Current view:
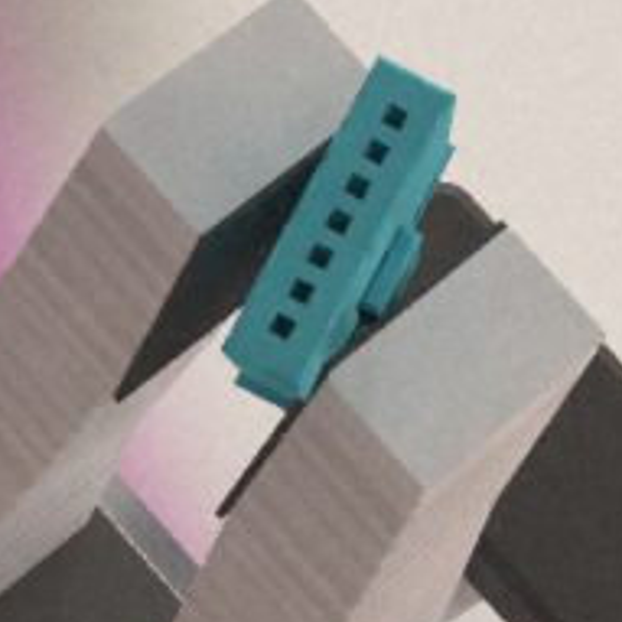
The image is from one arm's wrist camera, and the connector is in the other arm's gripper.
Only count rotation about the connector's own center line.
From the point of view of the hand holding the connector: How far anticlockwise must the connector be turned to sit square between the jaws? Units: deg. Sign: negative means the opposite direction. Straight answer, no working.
20
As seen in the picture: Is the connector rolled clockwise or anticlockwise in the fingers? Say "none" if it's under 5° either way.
anticlockwise
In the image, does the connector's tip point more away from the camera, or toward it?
toward
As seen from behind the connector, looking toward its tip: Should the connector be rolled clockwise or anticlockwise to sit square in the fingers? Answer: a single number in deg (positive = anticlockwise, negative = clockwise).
20
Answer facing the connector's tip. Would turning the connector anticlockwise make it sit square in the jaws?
no
